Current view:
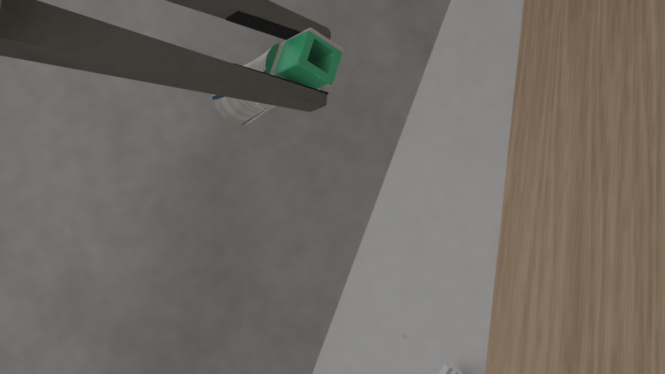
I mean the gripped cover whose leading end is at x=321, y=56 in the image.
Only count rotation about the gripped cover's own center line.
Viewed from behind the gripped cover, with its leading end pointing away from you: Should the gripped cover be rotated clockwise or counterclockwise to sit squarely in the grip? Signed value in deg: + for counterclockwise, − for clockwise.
-15
